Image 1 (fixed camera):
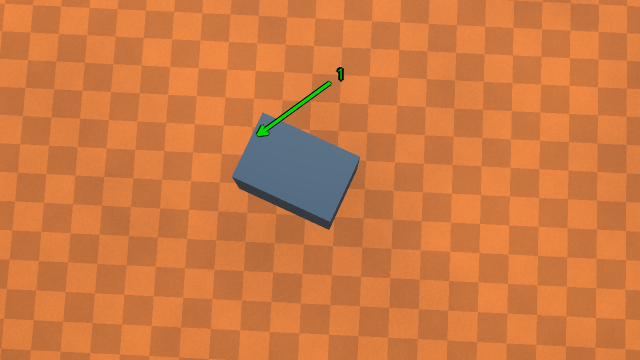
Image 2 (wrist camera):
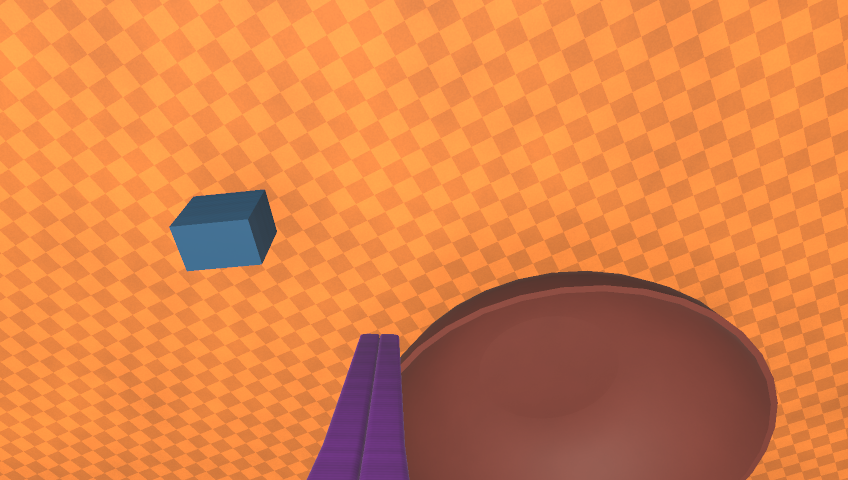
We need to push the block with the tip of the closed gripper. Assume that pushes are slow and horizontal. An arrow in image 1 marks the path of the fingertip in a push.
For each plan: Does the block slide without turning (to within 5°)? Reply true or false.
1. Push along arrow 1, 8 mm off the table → false
